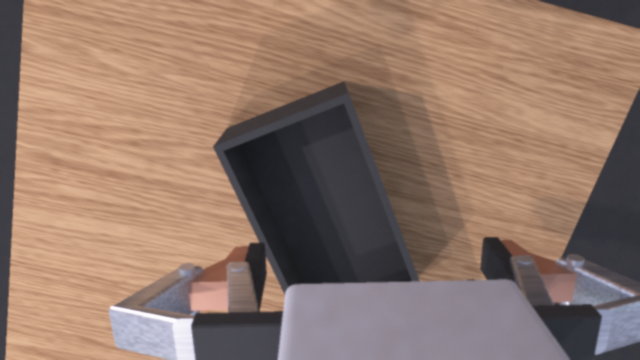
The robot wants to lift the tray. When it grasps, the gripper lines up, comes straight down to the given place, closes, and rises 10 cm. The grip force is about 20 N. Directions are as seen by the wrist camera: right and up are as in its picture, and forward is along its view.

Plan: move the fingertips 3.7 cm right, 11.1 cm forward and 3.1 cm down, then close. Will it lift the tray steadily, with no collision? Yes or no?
No

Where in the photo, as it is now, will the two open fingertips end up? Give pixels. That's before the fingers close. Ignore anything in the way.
[354, 281] and [482, 278]

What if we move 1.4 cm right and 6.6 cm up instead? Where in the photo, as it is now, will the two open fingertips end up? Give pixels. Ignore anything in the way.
[308, 60] and [523, 54]

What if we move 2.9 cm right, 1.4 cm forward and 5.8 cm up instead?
[349, 92] and [546, 87]

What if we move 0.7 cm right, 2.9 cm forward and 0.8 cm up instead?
[291, 226] and [474, 222]

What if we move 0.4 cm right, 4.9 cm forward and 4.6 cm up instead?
[288, 133] and [454, 129]

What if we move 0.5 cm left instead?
[251, 258] and [466, 253]

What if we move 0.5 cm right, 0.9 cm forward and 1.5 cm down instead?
[283, 295] and [487, 291]

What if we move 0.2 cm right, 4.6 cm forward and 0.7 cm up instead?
[283, 225] and [451, 221]

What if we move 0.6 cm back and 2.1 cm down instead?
[264, 327] and [487, 322]
